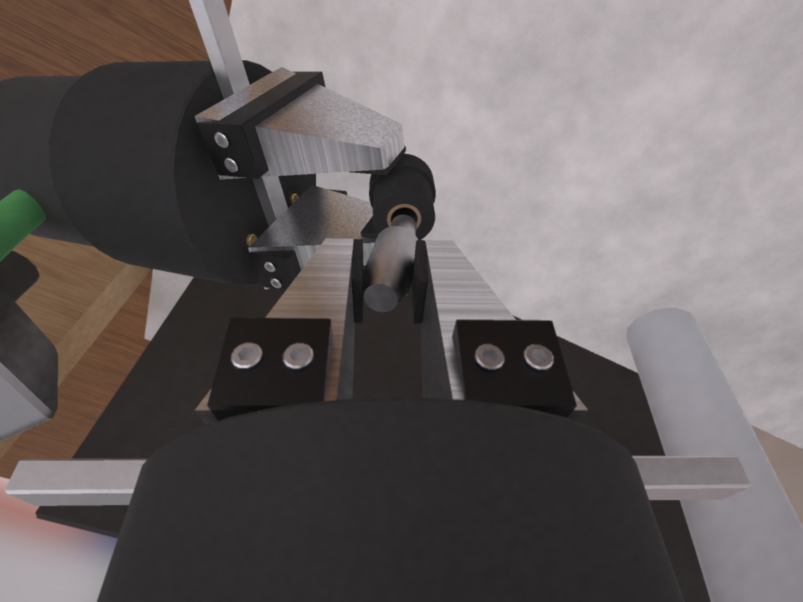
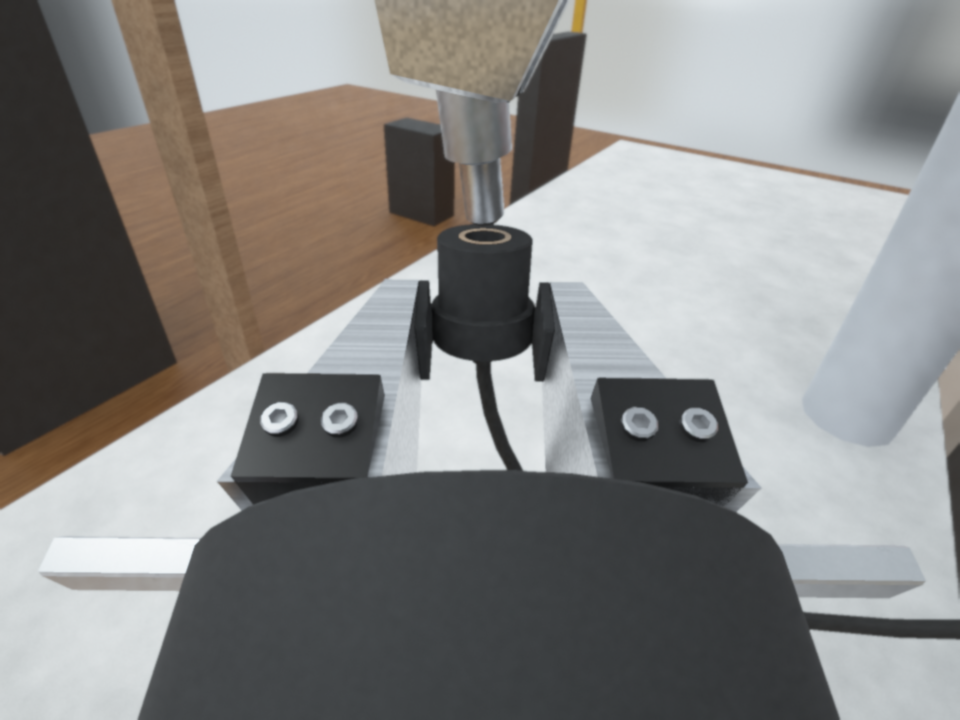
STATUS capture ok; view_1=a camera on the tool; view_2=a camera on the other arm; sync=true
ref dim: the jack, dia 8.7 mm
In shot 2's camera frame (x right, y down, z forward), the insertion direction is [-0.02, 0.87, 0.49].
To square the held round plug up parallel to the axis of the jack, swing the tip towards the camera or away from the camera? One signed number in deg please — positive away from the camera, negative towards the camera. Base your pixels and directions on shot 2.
-10

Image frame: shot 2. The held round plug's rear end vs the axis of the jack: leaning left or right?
left

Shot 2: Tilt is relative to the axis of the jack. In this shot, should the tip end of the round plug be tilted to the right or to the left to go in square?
It should be tilted to the left.

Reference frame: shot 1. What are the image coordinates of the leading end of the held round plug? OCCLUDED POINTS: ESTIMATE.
(404, 224)

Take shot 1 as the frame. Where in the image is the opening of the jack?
(404, 219)

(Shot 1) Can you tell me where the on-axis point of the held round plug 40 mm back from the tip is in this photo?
(381, 297)

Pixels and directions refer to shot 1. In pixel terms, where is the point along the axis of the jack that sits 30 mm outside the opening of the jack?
(408, 278)

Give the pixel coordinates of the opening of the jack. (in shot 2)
(485, 236)

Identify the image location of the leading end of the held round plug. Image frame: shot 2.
(485, 220)

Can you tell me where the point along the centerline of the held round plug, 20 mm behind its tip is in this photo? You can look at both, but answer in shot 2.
(474, 117)

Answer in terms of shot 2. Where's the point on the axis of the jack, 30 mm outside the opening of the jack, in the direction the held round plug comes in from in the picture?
(489, 73)

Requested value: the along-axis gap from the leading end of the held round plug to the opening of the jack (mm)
3 mm

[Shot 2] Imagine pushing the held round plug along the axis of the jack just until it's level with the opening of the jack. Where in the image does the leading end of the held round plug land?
(485, 236)

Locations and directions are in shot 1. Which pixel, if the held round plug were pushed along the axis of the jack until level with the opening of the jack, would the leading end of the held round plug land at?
(404, 219)
